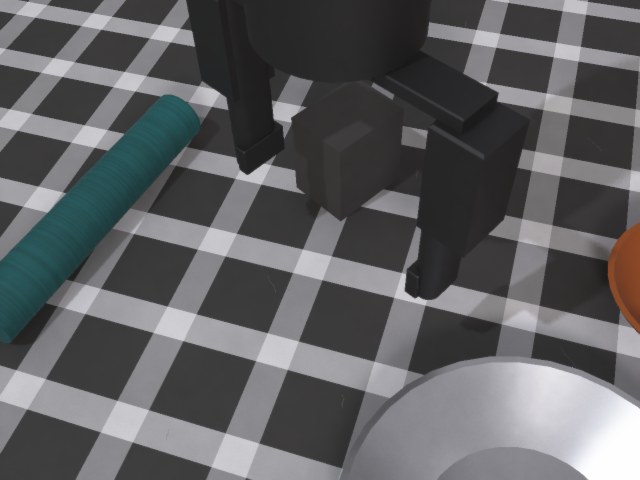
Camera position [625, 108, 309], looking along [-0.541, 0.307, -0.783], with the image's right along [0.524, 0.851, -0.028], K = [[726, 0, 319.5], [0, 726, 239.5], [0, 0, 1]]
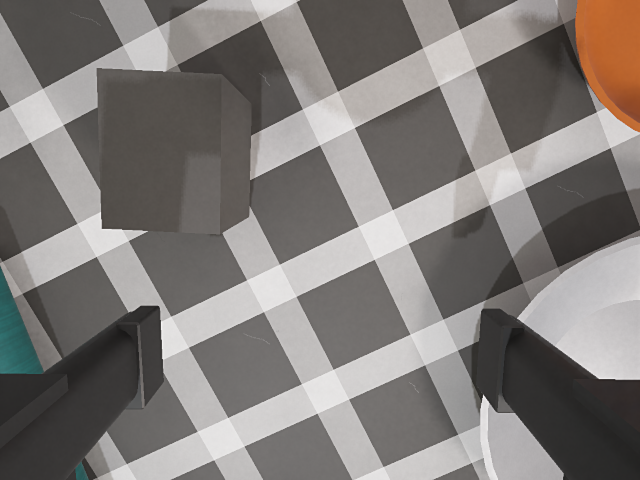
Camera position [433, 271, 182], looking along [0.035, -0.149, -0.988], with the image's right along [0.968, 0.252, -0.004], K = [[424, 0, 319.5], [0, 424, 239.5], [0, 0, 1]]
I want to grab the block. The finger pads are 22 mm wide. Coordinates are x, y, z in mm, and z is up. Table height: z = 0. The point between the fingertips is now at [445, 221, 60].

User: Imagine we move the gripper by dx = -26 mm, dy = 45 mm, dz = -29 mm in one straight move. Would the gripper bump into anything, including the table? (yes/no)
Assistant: yes

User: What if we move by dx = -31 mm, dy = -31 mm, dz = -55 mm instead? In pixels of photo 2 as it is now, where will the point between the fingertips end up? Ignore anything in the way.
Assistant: [235, 343]

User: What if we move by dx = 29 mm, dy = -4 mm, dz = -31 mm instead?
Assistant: [391, 340]

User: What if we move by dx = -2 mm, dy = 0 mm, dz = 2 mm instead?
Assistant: [312, 346]

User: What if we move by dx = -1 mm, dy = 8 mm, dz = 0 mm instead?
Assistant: [323, 319]

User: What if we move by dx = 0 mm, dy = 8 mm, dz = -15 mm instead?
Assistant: [326, 306]

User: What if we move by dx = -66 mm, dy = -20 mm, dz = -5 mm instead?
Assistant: [105, 346]

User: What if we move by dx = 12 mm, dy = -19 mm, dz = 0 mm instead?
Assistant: [343, 411]
